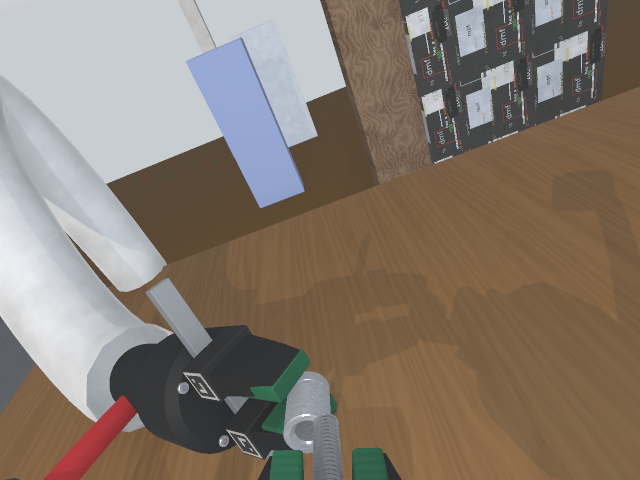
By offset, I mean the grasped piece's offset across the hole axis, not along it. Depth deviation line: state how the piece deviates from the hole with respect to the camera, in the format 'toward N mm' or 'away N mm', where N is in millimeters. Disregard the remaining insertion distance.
toward 14.7 mm
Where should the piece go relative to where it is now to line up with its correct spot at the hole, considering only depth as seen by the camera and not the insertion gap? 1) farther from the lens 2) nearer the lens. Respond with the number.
1
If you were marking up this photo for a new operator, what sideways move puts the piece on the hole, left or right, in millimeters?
Left, 6.0 mm
